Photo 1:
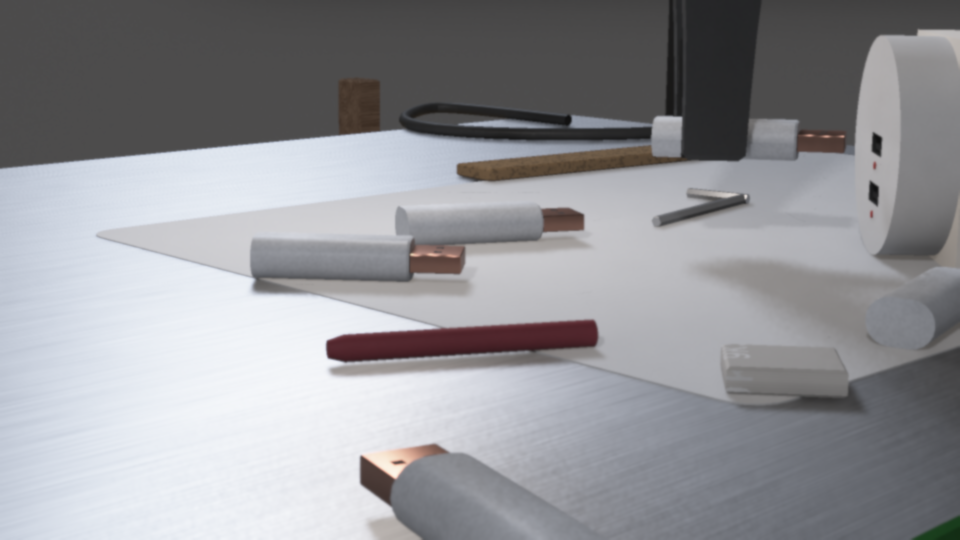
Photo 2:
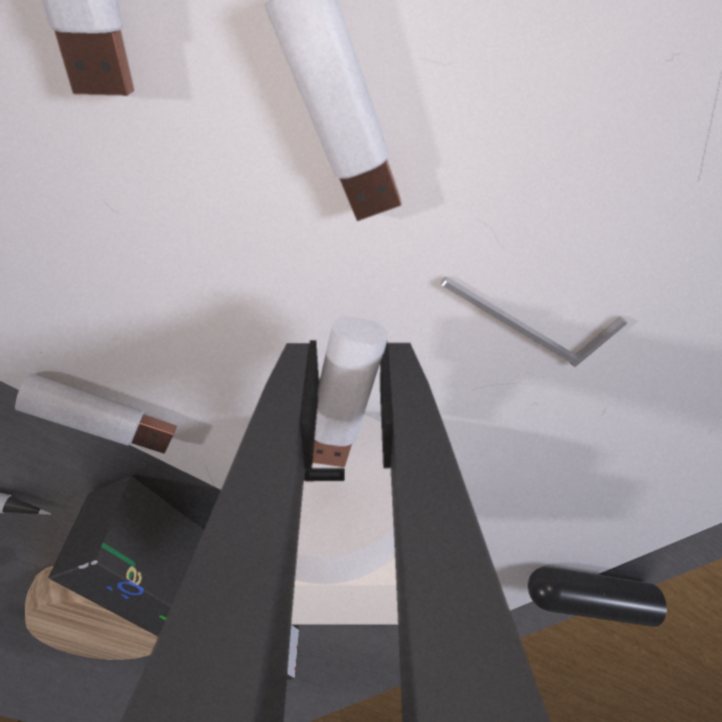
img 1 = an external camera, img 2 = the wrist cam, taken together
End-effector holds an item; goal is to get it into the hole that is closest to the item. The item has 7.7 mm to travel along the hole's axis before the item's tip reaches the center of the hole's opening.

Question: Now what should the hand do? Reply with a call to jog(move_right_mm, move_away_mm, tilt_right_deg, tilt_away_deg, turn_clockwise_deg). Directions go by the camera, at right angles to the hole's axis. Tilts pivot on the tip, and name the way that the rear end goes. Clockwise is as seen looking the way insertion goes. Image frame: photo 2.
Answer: jog(-0.6, 0.5, -12, 1, 0)

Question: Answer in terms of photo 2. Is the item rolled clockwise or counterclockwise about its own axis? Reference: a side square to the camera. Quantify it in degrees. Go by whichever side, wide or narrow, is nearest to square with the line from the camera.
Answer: counterclockwise, 9 deg
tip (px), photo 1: (845, 142)
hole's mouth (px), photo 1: (876, 144)
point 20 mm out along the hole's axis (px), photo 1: (797, 143)
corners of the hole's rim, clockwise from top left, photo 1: (872, 131), (882, 137), (881, 157), (871, 151)
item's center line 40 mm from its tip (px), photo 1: (689, 137)
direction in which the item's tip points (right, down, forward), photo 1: [0.96, 0.05, -0.26]
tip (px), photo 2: (325, 459)
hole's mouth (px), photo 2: (324, 474)
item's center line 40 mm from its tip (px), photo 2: (352, 358)
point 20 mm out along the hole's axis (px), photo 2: (321, 430)
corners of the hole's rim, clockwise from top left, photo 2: (304, 467), (345, 467), (344, 481), (303, 481)
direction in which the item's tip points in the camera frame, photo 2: [-0.21, 0.76, 0.62]
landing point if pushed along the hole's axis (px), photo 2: (326, 475)
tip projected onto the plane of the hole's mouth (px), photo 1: (876, 142)

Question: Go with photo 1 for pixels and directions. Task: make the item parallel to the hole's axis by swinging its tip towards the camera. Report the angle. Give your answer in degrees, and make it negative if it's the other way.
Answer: -12

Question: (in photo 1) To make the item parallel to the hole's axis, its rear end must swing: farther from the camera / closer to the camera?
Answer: closer
